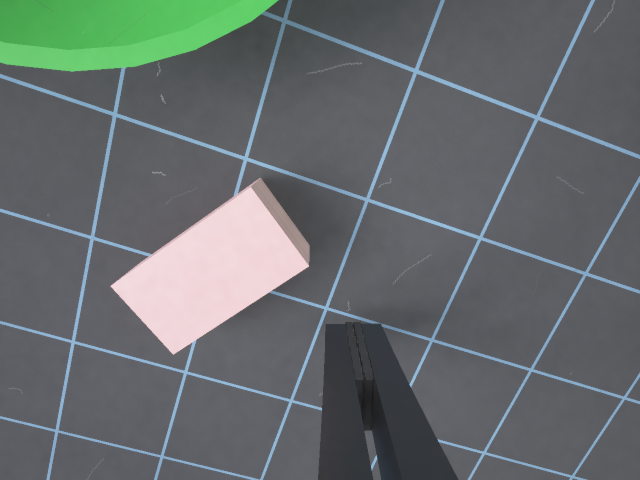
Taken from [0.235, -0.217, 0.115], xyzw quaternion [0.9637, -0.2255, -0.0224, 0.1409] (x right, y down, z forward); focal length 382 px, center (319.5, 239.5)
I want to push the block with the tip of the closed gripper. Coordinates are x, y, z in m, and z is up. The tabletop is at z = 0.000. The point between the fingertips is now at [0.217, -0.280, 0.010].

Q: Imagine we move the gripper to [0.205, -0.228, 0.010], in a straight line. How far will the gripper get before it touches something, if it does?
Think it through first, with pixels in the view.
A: Path of the gripper's tip: [352, 343] to [235, 215]
Height above the table: 0.010 m to 0.010 m
After 0.021 m, a finger hits the block at [277, 285].
Answer: About 0.021 m

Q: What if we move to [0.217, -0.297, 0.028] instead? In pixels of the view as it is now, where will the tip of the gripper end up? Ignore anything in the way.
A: [384, 425]
